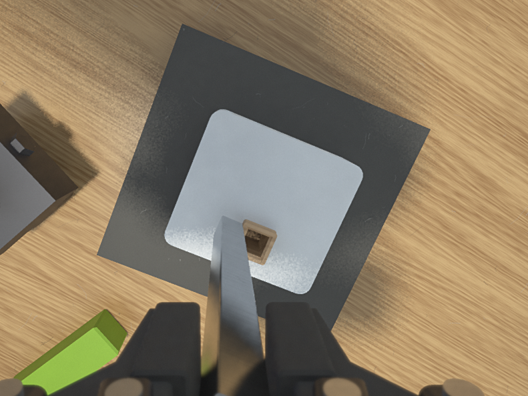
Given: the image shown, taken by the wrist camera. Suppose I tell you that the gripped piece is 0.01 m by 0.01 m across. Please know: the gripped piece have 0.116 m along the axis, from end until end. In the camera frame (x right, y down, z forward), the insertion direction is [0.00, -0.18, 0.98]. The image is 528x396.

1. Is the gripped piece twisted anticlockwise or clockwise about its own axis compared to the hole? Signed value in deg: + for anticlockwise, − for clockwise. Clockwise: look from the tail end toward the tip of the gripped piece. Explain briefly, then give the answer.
Across its tip, its midline runs from (217, 225) to (238, 234)
Matched to the hole, that would run from (217, 225) to (238, 233)
So it's rolled about 2° clockwise
Answer: -2
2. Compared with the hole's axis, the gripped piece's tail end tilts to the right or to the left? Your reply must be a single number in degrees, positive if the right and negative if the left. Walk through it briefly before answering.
Tip at (228, 229)
50 mm back along its center line: (229, 272)
If it were straight, that would be at (226, 278)
The difference has a component of 3.4 px to the right
At about 3.15 px/mm, that's 3.4 / 3.15 = 1.1 mm
Its tail end leans asin(1.1 / 50) = 1° that way, so its tip points to the left
Answer: +1
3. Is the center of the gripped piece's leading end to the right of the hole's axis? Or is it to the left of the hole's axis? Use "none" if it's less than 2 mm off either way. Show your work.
Tip at (228, 229), hole at (254, 244)
Gap along the axis ≈ 4.6 mm
Pushed straight in, it lands at (228, 226)
Its miss has a component of 25.1 px to the left
Scale that way ≈ 2.22 px/mm
Offset = 25.1 / 2.22 = 11.3 mm
Answer: Left
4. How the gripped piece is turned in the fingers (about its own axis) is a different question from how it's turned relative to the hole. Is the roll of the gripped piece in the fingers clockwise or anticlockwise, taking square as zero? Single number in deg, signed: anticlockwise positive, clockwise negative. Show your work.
Across its tip, its midline runs from (217, 225) to (238, 234)
Square in the fingers, that would run from (216, 229) to (239, 229)
So it's rolled about 24° clockwise
Answer: -24
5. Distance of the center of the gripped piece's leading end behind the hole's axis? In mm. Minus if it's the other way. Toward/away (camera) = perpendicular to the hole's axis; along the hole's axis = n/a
-9.0
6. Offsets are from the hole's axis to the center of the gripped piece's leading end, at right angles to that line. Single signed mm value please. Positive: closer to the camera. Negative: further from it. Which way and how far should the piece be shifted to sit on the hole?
-9.0
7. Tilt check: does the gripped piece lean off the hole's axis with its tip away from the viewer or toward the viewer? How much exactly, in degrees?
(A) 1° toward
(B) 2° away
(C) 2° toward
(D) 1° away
B
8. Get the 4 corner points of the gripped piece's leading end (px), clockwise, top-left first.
(222, 215), (243, 224), (234, 244), (213, 235)
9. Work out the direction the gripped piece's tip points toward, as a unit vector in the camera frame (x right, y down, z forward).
[-0.02, -0.13, 0.99]
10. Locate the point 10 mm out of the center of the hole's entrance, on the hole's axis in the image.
(255, 252)
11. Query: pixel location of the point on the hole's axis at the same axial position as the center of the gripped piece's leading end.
(255, 247)
